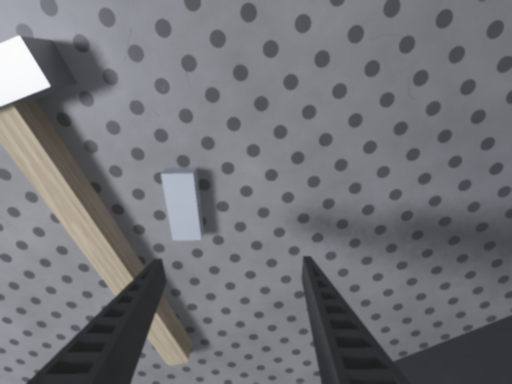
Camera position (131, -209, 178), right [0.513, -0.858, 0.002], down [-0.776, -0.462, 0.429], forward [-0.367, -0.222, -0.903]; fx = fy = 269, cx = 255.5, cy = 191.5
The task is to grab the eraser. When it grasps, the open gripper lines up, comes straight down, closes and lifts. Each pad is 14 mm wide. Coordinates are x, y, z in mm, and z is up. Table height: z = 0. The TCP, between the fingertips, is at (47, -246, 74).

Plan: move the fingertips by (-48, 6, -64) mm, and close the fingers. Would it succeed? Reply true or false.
false

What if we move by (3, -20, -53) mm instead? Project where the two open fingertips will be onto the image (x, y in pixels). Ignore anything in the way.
(217, 225) and (316, 223)
